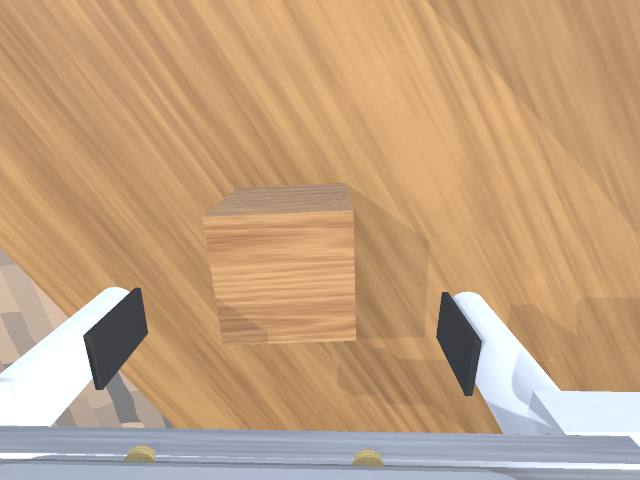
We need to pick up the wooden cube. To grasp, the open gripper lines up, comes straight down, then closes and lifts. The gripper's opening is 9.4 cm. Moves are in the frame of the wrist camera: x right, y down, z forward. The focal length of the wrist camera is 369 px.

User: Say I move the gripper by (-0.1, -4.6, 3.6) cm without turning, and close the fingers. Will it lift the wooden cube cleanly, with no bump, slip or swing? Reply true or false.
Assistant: true
